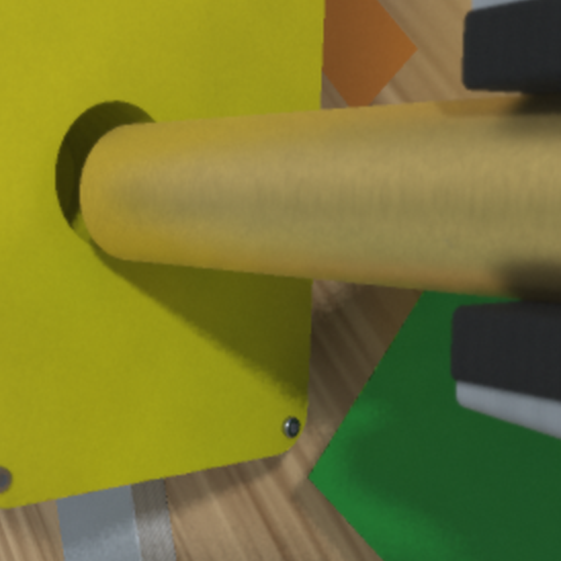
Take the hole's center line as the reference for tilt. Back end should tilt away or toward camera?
toward
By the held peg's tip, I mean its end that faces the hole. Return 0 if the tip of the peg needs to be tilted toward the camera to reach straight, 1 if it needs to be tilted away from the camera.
1
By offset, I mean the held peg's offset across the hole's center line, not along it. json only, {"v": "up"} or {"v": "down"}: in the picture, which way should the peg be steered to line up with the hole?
{"v": "up"}
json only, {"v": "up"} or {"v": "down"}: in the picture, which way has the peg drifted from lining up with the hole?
{"v": "down"}
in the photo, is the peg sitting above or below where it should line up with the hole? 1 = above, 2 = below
2
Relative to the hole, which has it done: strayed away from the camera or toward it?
toward
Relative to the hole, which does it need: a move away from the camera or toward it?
away
